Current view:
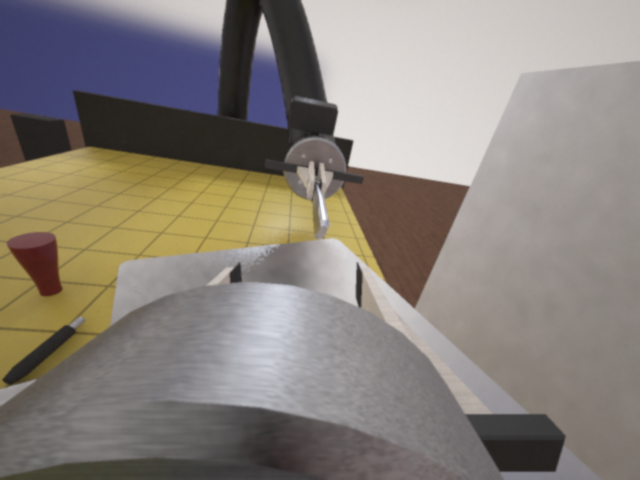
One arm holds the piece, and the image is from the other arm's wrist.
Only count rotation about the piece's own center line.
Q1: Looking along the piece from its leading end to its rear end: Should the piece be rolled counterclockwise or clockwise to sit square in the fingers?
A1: Counterclockwise
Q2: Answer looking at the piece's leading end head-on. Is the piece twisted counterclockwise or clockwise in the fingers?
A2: Clockwise
